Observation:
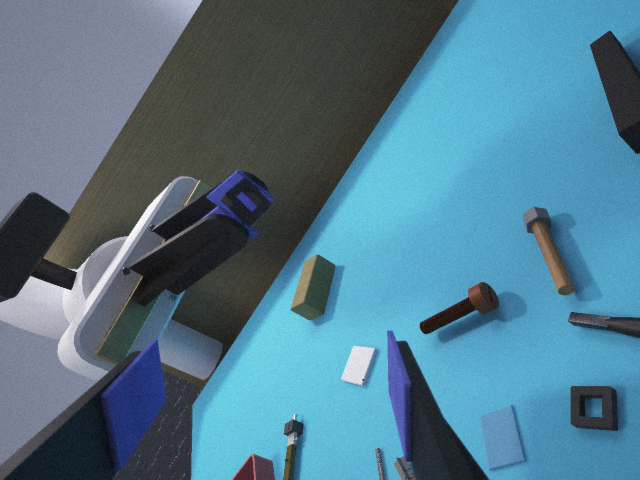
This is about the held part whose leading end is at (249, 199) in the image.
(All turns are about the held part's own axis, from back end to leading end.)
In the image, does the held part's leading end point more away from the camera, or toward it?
Toward
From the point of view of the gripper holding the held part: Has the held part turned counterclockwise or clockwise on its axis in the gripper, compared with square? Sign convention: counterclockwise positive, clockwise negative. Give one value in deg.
17
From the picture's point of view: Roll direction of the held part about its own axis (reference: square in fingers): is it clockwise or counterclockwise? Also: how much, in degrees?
Clockwise, 17 deg
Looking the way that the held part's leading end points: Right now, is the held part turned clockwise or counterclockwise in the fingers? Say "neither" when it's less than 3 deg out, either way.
Counterclockwise
